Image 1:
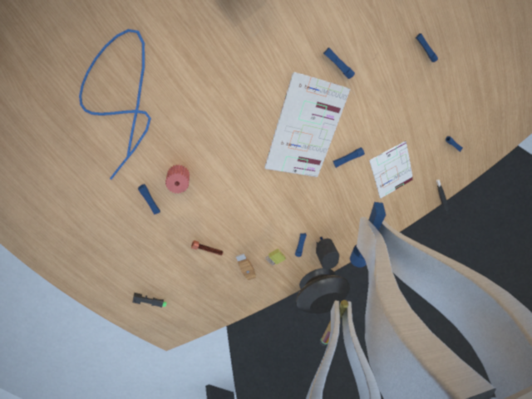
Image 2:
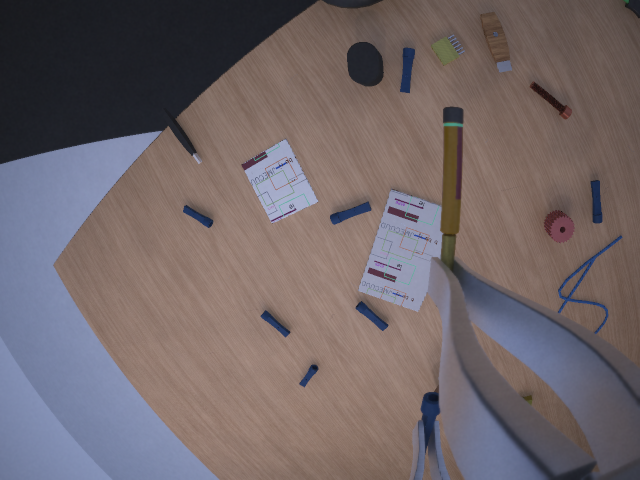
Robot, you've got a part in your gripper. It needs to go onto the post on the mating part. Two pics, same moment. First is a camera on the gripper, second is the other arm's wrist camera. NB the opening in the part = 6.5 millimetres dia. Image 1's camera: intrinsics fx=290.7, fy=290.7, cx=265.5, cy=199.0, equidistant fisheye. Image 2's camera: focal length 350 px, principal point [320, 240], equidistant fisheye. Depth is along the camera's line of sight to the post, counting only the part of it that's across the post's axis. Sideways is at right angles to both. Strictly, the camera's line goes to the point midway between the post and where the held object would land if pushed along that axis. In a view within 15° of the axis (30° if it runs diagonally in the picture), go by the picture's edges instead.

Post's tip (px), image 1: [345, 303]
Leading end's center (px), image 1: [358, 260]
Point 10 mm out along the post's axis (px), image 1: [348, 296]
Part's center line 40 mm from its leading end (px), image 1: [378, 211]
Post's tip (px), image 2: [442, 308]
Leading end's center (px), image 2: [433, 397]
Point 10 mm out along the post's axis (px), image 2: [439, 327]
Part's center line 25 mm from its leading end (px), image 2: [424, 430]
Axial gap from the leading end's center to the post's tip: 53.2 mm
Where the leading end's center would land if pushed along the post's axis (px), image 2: [448, 306]
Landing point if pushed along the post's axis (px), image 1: [339, 300]

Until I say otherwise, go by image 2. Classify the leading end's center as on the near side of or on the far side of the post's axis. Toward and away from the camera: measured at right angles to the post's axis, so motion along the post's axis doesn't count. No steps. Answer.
Far side

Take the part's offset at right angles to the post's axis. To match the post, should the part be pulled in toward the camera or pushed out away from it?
Pulled in

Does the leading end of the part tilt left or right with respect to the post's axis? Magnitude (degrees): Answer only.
Right, 2.1 degrees

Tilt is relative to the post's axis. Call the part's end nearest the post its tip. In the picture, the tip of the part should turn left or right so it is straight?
left
